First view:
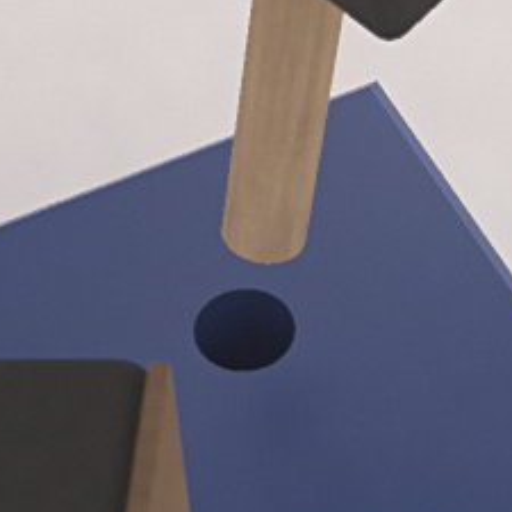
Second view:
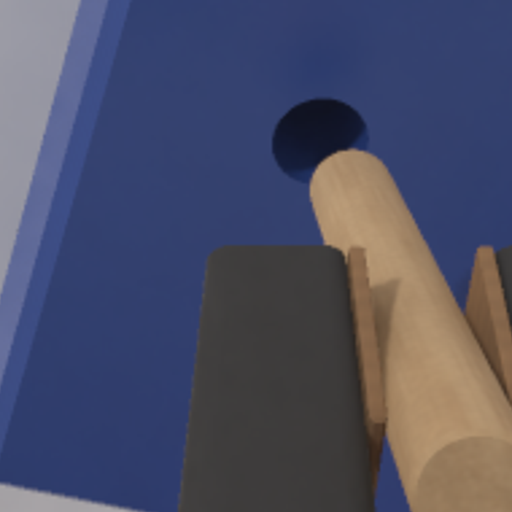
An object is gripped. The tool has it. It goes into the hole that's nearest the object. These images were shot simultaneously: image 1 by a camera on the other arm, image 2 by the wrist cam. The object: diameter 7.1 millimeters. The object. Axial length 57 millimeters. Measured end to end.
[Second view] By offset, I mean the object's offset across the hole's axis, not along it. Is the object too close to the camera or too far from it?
Too close

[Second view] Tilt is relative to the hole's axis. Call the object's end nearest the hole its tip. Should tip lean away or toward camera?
toward

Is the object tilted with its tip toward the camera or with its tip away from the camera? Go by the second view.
It's tilted 12.2° with its tip away from the camera.

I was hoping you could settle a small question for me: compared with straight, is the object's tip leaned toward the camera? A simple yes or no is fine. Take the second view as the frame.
No

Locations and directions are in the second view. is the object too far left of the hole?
no
